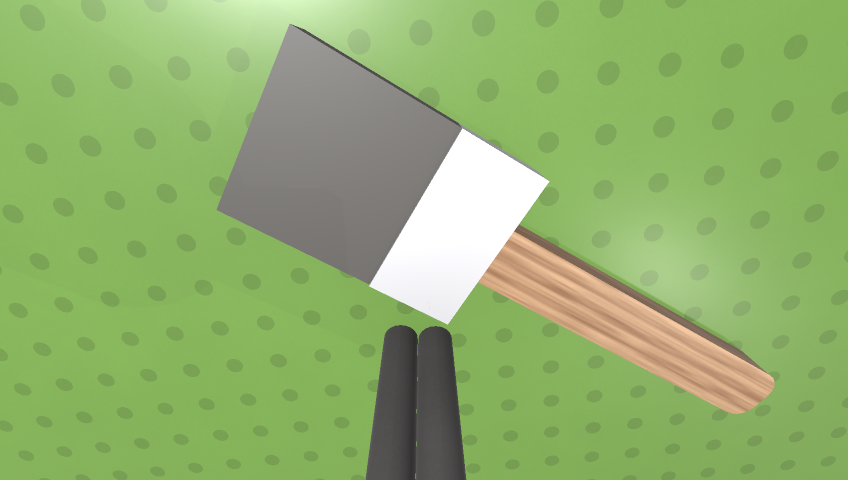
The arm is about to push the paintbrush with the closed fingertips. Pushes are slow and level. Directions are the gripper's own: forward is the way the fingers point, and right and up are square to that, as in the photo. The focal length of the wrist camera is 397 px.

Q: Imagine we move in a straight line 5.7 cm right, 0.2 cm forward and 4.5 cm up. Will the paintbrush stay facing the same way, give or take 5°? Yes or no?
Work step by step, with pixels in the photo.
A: The push goes from (417, 348) to (620, 226).
In the photo, it goes mostly right.
The center of mass is at (486, 245).
The push's line passes below the center of mass.
Pushing right, below the center of mass, turns it counterclockwise.
Answer: No
